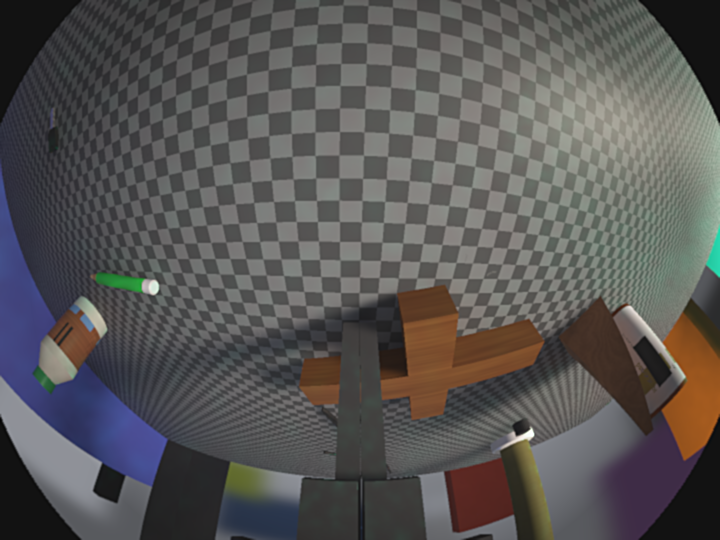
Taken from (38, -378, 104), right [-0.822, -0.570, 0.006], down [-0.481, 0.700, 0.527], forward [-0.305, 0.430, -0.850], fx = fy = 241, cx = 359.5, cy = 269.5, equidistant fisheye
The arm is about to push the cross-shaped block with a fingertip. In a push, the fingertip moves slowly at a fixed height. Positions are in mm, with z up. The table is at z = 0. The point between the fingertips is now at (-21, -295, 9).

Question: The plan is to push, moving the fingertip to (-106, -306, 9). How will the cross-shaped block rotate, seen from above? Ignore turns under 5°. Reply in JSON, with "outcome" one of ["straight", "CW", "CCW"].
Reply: {"outcome": "CW"}

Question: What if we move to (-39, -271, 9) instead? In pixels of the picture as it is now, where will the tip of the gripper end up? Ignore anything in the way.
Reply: (361, 363)

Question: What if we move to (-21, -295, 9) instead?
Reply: (359, 333)
